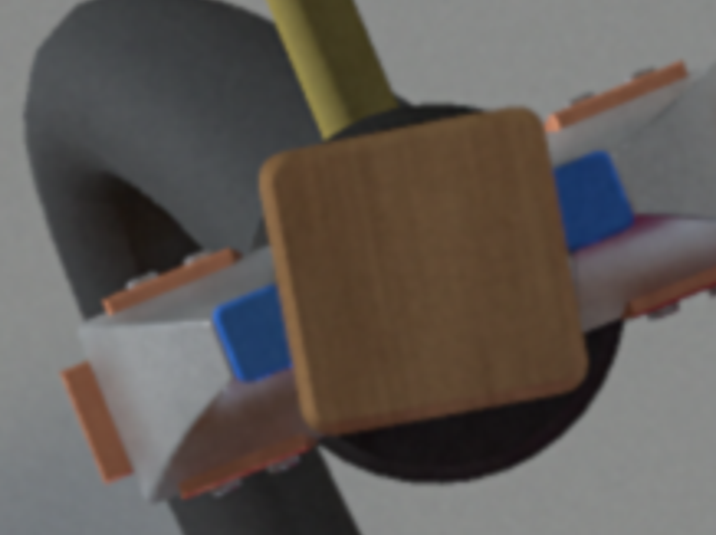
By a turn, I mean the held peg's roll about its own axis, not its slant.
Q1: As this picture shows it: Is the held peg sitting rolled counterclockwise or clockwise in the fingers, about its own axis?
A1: clockwise

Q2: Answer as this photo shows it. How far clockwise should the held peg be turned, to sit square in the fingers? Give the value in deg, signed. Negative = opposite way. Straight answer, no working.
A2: -11
